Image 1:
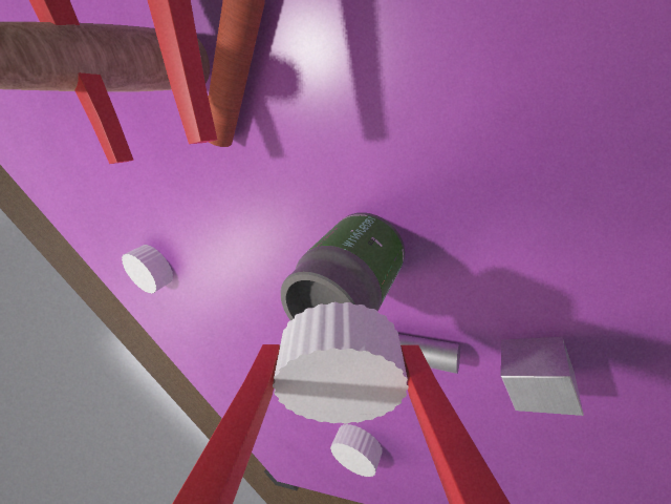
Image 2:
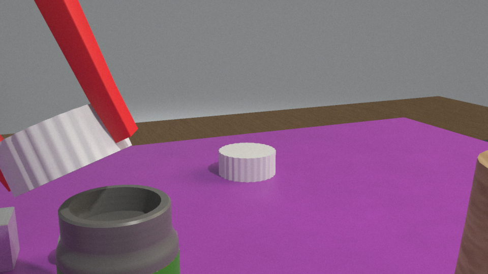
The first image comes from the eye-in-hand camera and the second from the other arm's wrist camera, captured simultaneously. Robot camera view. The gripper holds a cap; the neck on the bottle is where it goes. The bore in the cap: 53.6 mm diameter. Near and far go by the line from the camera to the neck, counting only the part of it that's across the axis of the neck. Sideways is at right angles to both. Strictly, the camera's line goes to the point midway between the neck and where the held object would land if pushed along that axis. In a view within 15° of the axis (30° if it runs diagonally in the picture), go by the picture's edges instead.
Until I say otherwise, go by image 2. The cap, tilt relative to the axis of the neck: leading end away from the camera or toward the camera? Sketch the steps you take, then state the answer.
If it were straight, the cap would be seen about 73° from end-on
It's seen about 90° from end-on
Its rear end leans 90 - 73 = 17° away from the camera, so its leading end points toward the camera
So: Toward
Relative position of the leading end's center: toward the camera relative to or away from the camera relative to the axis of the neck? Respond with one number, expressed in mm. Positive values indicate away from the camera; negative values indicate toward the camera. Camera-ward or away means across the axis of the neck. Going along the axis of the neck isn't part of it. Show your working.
Image 2: leading end at (75, 170), neck at (115, 202)
Image 1: leading end at (340, 344), neck at (317, 312)
Let g be the gap along the axis, d the offset away from image 2's camera, and s the offset to the right in image 2
s ≈ -17.2 mm
In image 2 it looks 17.2 mm out along the axis: 0.93 g + 0.36 d + 0.01 s = 17.2
In image 1 it looks 18.6 mm across the axis (right is positive): 0.87 d - 0.49 s = 18.6
Solving: g = 14.2 mm, d = 11.7 mm
So: +11.7
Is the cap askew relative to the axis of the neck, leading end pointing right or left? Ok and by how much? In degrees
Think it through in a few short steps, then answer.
Leading end at (75, 170)
20 mm back along its center line: (57, 132)
If it were straight, that would be at (71, 129)
The difference has a component of 15.2 px left
At about 2.24 px/mm, that's 15.2 / 2.24 = 6.8 mm
Its rear end leans asin(6.8 / 20) = 20° that way, so its leading end points right
So: Right, 20 degrees
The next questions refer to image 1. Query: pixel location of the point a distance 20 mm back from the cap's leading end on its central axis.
(340, 381)
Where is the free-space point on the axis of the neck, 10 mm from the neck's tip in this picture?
(308, 323)
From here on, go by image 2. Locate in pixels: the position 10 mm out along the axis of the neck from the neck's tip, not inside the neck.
(114, 182)
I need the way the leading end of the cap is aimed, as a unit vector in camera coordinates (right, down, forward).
[0.41, 0.91, 0.07]
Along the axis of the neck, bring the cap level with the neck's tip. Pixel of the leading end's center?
(77, 198)
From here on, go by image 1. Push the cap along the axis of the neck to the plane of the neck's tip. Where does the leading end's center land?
(351, 325)
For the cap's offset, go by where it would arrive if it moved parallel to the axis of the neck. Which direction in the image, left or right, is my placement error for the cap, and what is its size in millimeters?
Right, 19.2 mm
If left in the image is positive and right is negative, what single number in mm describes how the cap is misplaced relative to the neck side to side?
-19.2 mm
